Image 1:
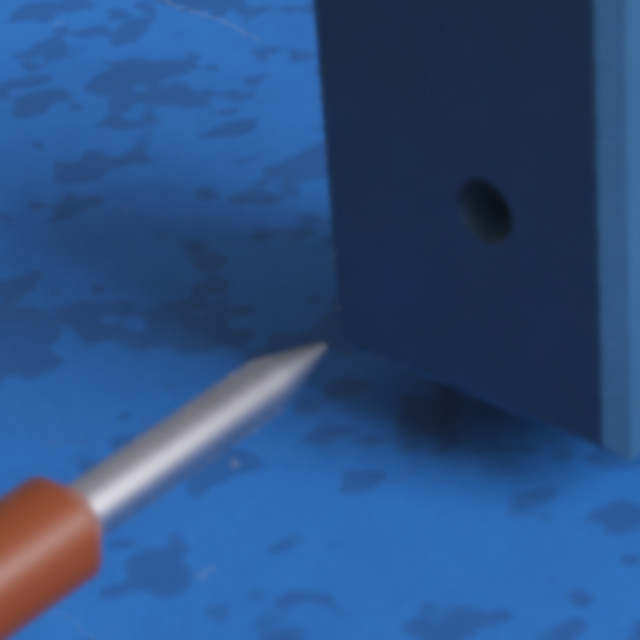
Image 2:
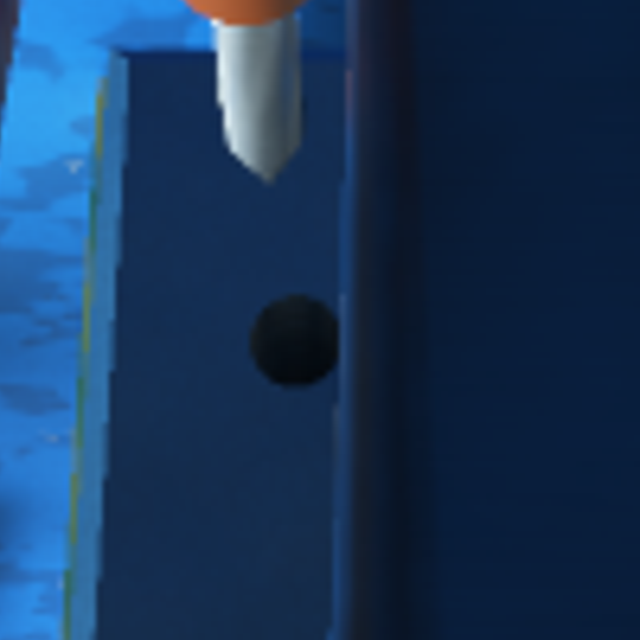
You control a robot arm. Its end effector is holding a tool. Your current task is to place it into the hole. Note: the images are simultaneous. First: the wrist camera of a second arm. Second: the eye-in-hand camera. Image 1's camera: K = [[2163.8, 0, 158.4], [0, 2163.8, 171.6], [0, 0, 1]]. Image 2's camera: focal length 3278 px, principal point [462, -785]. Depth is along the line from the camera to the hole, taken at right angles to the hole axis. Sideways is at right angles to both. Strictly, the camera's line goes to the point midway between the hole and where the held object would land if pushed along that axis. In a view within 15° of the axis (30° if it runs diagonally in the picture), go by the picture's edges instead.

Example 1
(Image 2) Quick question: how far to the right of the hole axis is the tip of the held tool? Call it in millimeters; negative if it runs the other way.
-1.0
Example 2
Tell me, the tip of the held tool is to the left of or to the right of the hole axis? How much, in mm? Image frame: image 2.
1.0 mm left
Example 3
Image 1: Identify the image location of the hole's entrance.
[483, 211]
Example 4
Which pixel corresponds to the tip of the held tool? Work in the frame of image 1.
[323, 346]
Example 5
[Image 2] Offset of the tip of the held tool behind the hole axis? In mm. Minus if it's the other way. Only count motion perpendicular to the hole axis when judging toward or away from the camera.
2.5
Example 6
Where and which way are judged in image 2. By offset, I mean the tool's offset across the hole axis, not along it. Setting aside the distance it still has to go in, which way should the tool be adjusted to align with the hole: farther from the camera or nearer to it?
Nearer
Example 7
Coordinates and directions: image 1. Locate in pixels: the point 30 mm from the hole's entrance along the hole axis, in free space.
[246, 355]
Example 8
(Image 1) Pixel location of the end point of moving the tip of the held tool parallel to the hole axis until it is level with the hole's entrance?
[496, 239]
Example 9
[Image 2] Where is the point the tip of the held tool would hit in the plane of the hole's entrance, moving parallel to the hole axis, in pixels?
[278, 305]
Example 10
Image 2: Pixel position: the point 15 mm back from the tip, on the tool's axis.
[259, 69]
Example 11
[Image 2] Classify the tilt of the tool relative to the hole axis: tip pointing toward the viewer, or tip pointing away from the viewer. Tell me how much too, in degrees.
2° toward
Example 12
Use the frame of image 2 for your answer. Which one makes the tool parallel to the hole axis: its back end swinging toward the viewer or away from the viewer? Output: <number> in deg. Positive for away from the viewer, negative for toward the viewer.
-2
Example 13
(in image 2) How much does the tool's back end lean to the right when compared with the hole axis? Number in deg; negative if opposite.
-1
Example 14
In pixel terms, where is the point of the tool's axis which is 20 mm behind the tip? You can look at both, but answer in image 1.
[150, 465]
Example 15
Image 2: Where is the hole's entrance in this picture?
[296, 341]
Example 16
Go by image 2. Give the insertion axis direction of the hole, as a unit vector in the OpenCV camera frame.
[-0.02, 0.61, 0.79]
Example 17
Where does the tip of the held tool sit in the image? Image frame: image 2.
[269, 177]
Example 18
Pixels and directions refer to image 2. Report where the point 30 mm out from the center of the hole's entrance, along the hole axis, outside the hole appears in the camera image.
[286, 168]
